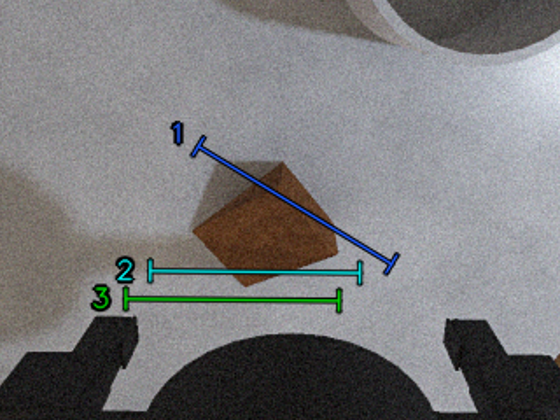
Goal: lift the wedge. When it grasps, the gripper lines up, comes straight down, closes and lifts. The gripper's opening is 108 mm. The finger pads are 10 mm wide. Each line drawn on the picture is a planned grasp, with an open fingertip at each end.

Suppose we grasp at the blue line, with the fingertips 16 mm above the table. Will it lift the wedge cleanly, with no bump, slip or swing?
Yes.
